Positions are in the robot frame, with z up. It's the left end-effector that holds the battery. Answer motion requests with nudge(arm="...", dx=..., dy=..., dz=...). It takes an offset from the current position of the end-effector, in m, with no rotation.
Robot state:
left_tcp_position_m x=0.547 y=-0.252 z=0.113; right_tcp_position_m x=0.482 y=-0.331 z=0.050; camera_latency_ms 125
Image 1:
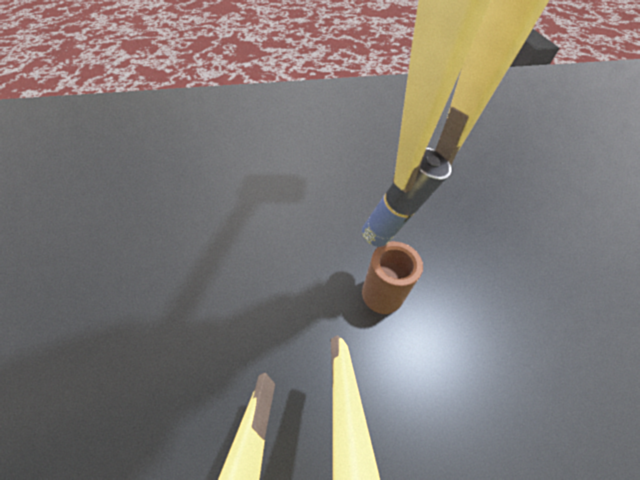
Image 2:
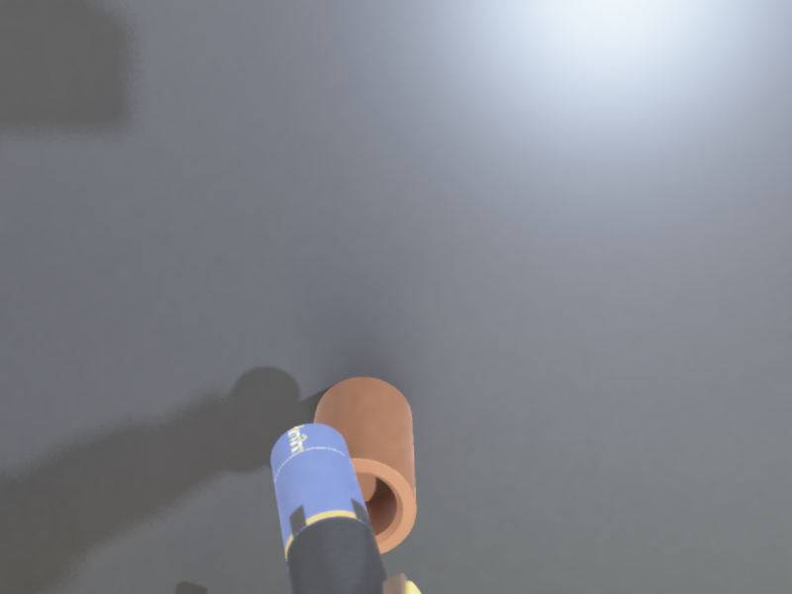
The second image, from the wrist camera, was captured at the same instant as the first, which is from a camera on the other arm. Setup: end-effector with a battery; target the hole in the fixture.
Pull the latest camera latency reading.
125 ms

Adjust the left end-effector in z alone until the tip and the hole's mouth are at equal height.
nudge(arm="left", dx=0.000, dy=0.000, dz=-0.004)

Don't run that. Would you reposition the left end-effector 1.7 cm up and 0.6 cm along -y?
nudge(arm="left", dx=0.000, dy=-0.006, dz=0.017)
